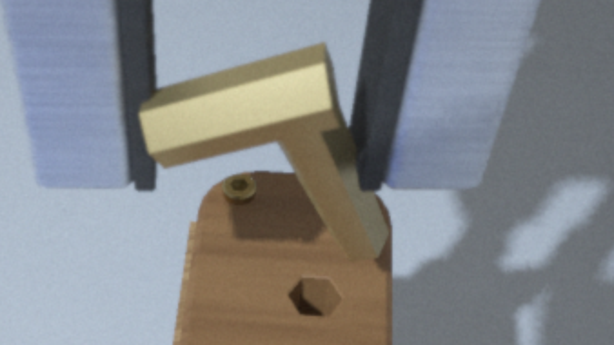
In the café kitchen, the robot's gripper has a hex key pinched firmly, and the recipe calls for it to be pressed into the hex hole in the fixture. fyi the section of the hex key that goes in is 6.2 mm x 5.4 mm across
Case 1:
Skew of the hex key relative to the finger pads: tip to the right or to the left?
right
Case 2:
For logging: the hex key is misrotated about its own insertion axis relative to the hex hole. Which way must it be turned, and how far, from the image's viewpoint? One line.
clockwise 6 degrees
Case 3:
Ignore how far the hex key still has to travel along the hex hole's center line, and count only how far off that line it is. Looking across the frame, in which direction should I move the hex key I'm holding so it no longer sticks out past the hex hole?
To the left.
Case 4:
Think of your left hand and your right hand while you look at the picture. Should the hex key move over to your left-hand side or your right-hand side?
It should move over to the left-hand side.
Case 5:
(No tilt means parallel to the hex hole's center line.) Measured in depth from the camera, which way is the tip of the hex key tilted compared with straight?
Away from the camera
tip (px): [362, 239]
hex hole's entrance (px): [315, 295]
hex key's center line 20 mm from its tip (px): [328, 168]
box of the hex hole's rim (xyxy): [289, 276, 340, 315]
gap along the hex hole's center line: 11.2 mm
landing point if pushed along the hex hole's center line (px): [348, 297]
